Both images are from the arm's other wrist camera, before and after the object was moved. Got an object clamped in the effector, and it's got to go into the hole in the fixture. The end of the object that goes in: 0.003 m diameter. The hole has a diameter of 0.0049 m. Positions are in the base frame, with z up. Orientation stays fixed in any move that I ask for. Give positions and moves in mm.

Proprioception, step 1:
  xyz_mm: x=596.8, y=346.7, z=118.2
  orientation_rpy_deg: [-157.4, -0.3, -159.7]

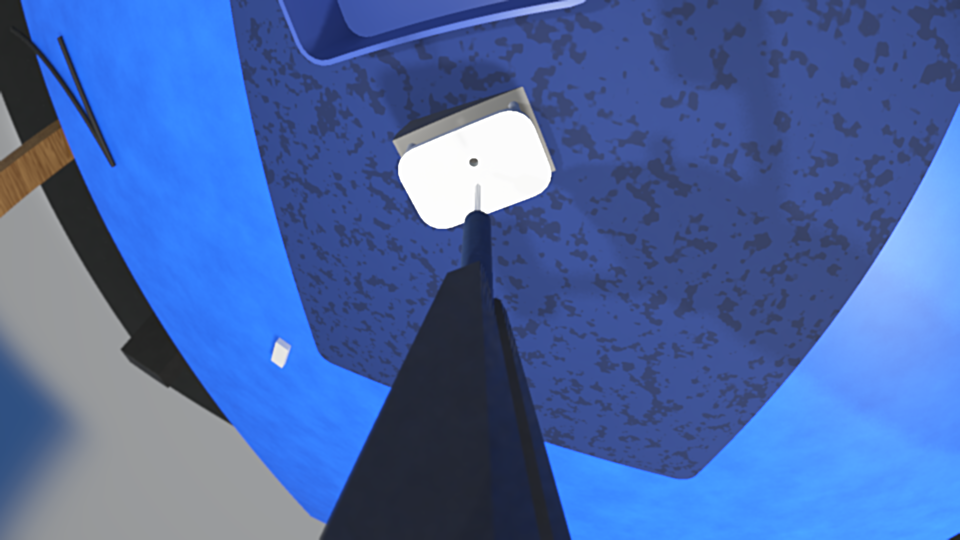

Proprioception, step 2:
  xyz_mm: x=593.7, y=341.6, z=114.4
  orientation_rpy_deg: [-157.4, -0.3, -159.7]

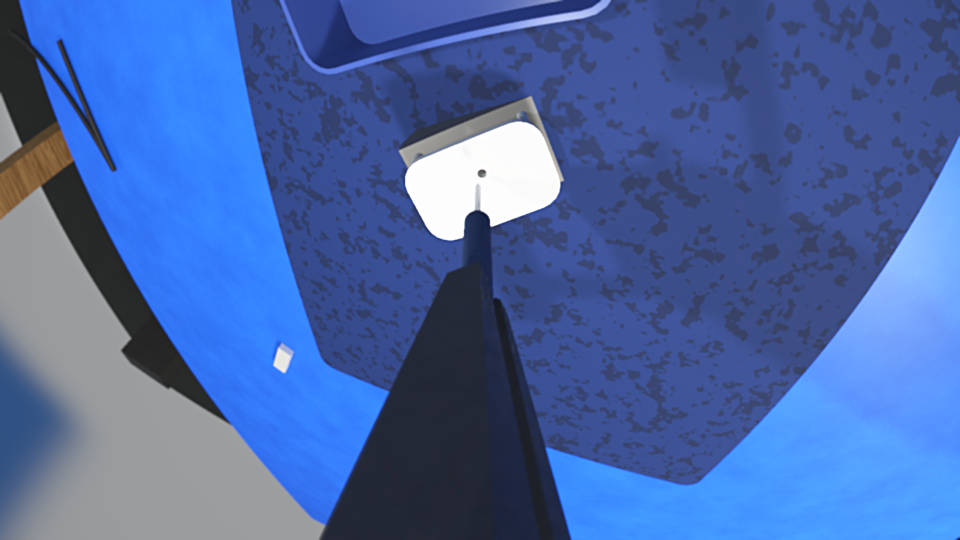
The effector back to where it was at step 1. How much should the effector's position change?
x=3.1, y=5.1, z=3.8
